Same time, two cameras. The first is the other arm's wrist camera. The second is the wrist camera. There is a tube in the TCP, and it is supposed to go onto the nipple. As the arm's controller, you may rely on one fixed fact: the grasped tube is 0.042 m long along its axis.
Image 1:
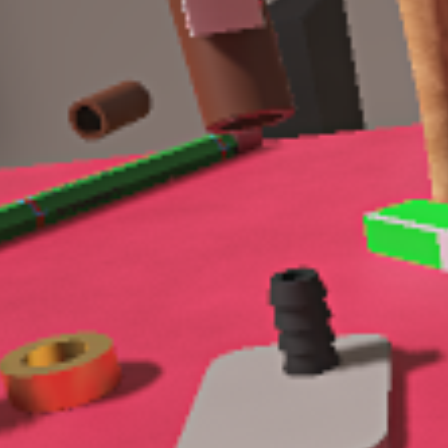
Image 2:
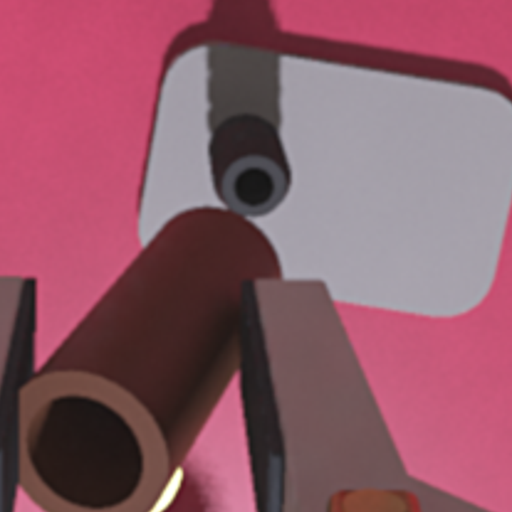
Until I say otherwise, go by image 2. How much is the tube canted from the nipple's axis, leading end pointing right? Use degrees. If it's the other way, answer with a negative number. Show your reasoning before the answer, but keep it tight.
Leading end at (216, 270)
30 mm back along its center line: (130, 389)
If it were straight, that would be at (229, 377)
The difference has a component of 100.8 px left
At about 9.98 px/mm, that's 100.8 / 9.98 = 10.1 mm
Its rear end leans asin(10.1 / 30) = 20° that way, so its leading end points right
Answer: 20
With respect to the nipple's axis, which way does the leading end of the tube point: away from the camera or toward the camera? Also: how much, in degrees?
0°
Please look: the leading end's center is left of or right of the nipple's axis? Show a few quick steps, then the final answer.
Leading end at (216, 270), nipple at (254, 186)
Gap along the axis ≈ 27.5 mm
Pushed straight on, it lands at (207, 198)
Its miss has a component of 48.2 px left
Scale that way ≈ 7.25 px/mm
Offset = 48.2 / 7.25 = 6.6 mm
Answer: left
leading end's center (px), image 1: (251, 122)
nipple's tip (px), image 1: (293, 275)
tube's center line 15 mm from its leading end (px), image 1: (227, 37)
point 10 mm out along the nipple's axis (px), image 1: (283, 223)
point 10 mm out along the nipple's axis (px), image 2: (259, 209)
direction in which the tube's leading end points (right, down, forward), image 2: [0.32, -0.23, 0.92]
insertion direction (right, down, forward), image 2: [-0.01, -0.18, 0.98]
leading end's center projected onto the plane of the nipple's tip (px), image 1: (282, 267)
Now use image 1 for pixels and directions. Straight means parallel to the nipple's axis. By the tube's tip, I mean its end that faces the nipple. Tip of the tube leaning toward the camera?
Yes
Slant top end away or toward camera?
toward
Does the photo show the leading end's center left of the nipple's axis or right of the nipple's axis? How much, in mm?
left, 1.8 mm
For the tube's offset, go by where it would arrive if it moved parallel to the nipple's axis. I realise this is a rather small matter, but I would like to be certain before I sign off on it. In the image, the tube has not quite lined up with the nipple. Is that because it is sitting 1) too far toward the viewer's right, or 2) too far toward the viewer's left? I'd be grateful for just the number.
2
